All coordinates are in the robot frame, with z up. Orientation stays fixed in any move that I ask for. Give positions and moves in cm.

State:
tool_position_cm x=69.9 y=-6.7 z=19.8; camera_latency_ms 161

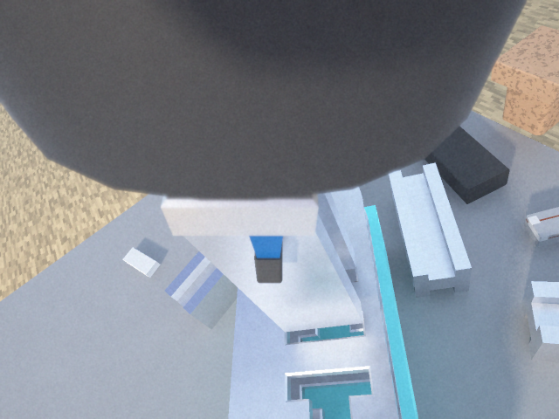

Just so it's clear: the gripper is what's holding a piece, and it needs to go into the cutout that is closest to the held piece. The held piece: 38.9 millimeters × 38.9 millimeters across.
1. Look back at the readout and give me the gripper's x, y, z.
x=69.9 y=-6.7 z=19.8
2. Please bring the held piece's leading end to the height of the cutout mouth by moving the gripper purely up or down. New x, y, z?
x=69.9 y=-6.7 z=19.0
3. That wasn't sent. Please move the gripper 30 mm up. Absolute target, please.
x=69.9 y=-6.7 z=22.8
